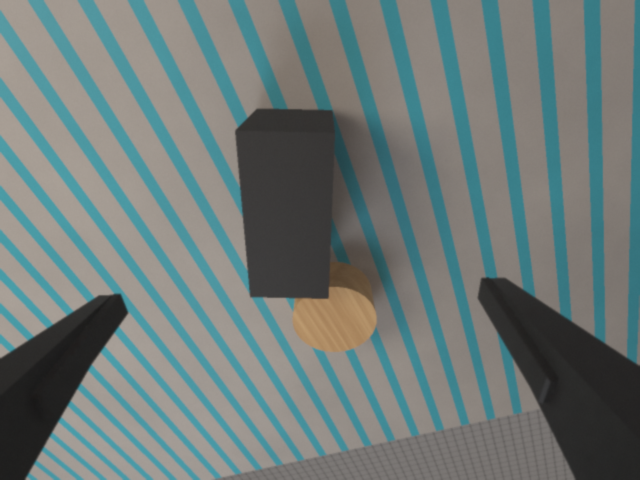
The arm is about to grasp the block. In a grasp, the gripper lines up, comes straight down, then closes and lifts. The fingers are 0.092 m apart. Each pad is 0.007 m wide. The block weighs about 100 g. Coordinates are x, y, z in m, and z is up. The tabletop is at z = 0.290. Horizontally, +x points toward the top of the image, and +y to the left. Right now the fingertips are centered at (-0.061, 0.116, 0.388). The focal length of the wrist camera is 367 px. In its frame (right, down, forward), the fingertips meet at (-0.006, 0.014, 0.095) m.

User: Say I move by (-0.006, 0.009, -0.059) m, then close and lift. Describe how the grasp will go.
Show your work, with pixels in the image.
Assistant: Open fingertips: (174, 224) and (398, 212)
Their height above the table: 0.039 m
Way in: clear.
The fingers overlap it by 0.007 m from their tips.
Width at the pads: 0.034 m
Once gripped, the pads press on it about 5° from head-on.
Weight: about 100 g
Center of mass: (292, 201), 0.001 m horizontally from the middle of where it's gripped
The pads can hold that.
Answer: It's held firmly, and lifts cleanly.
